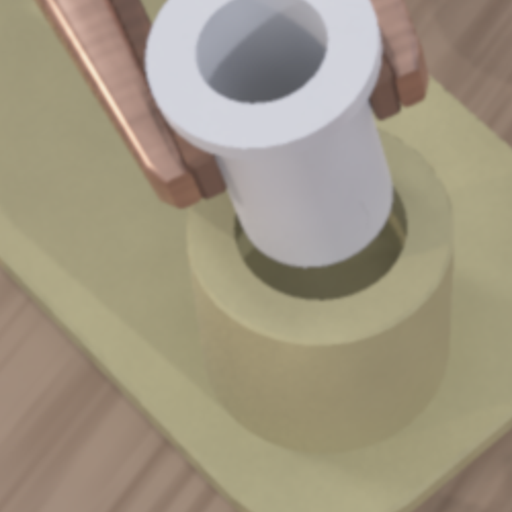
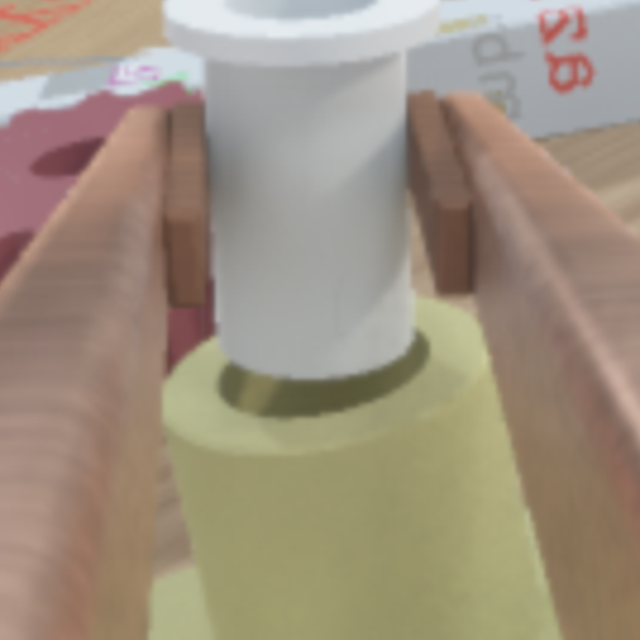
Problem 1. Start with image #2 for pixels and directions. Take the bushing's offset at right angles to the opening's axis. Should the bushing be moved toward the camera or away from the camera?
away from the camera
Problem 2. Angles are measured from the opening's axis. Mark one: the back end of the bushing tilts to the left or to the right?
right
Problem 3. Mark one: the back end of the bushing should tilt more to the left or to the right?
left
